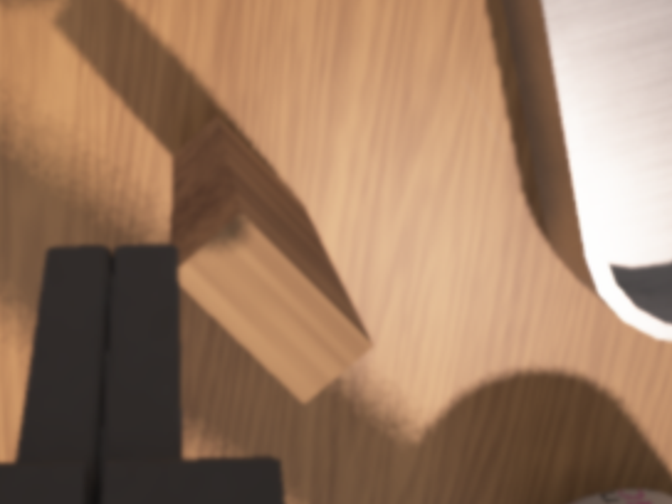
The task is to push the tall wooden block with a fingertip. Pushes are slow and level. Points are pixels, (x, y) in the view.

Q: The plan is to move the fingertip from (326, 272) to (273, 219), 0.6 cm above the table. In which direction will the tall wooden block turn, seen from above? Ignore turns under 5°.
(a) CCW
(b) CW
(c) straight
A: c
